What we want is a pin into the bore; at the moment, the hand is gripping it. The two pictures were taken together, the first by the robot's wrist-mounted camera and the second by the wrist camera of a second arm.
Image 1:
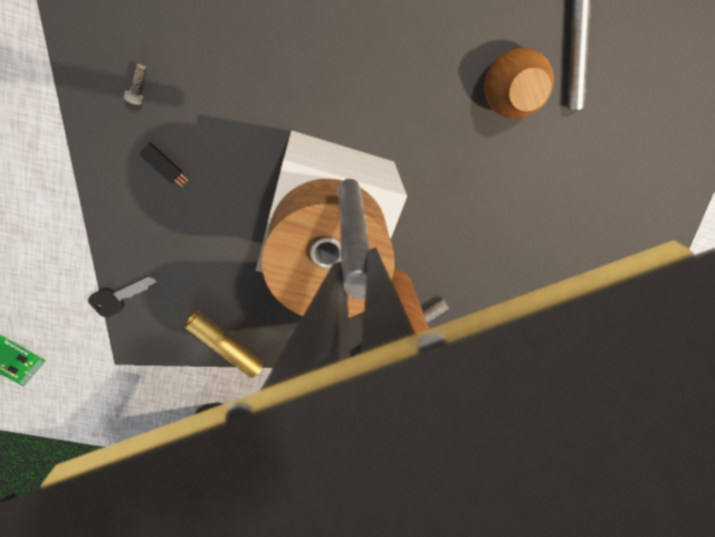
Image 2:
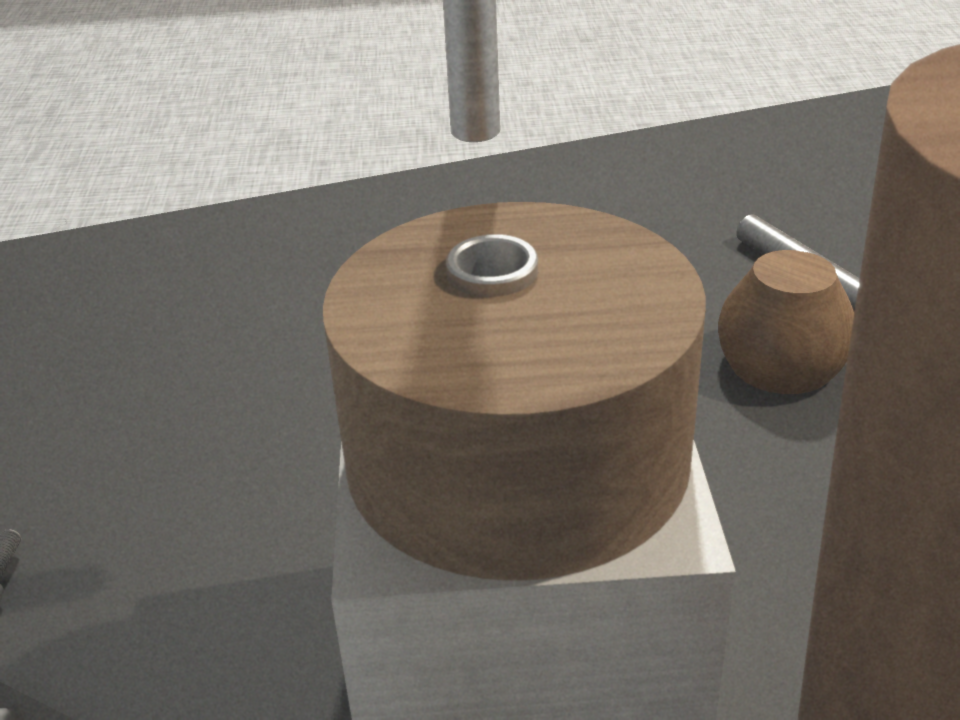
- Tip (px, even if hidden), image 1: (349, 188)
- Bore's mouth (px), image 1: (327, 254)
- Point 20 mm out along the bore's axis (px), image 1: (326, 275)
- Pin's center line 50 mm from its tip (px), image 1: (354, 241)
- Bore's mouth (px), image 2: (491, 256)
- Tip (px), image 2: (475, 132)
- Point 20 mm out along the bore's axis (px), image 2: (487, 148)
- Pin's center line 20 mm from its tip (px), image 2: (470, 29)
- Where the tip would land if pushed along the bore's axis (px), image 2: (476, 162)
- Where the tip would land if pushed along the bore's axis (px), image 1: (348, 183)

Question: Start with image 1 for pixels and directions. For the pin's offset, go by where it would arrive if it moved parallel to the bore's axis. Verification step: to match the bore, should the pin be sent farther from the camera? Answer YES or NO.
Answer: YES
